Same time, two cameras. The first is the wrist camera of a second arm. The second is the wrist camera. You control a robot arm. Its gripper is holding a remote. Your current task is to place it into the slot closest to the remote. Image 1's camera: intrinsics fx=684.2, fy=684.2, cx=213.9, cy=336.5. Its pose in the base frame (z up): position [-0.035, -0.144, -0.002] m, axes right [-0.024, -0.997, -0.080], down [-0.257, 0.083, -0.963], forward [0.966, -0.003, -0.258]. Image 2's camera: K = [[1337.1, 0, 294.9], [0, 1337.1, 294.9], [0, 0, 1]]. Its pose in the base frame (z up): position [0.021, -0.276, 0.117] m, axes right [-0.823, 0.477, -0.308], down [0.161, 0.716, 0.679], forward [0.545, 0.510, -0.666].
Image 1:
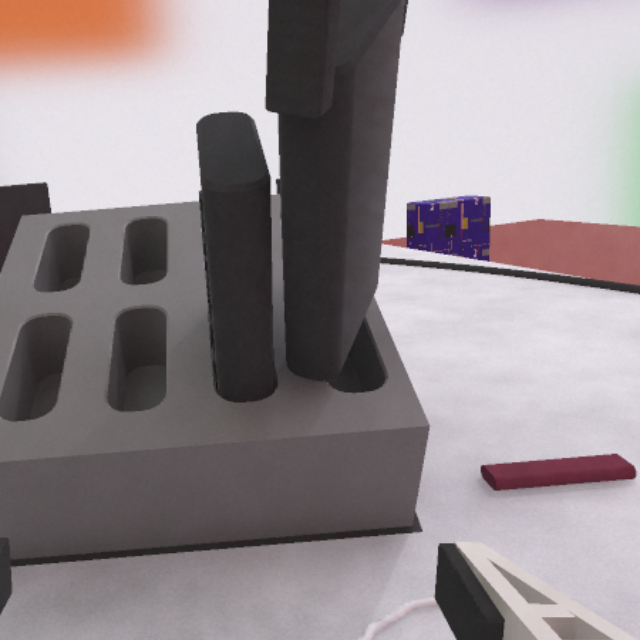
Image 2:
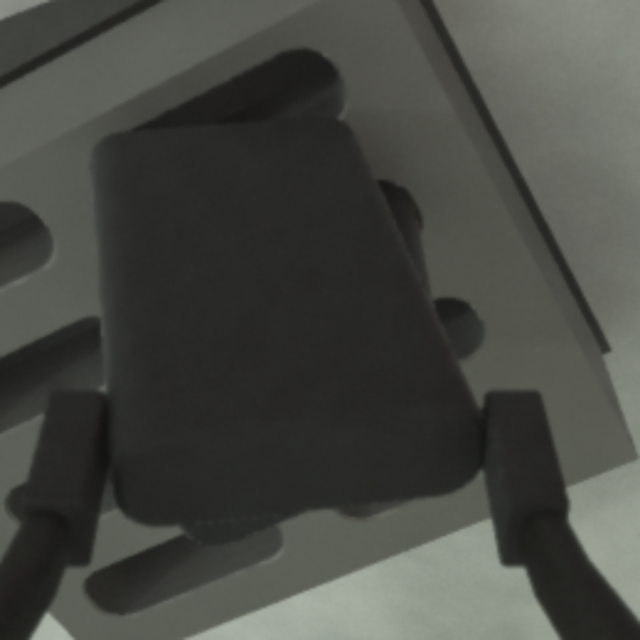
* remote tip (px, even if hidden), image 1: (334, 323)
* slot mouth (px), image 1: (342, 336)
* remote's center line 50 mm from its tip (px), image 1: (339, 170)
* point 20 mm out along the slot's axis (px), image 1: (345, 277)
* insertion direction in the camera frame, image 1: [0.06, 0.79, 0.60]
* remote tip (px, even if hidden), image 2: (224, 160)
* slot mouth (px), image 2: (219, 135)
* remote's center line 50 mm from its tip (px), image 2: (265, 317)
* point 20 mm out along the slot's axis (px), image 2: (216, 192)
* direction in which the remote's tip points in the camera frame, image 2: [-0.16, -0.54, 0.83]
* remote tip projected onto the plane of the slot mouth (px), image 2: (225, 147)
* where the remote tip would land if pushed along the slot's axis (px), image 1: (333, 336)

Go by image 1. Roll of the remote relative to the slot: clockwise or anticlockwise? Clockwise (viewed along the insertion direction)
clockwise

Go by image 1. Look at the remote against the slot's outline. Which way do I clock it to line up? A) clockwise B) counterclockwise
B

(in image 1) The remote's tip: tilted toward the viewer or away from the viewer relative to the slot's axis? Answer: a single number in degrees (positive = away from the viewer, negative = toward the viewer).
+8

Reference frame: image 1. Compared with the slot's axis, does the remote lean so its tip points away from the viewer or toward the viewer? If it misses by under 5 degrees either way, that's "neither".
away

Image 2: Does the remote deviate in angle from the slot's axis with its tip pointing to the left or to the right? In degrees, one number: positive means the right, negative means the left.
-8

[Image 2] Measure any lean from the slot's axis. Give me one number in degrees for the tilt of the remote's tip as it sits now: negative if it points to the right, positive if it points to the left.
+8°
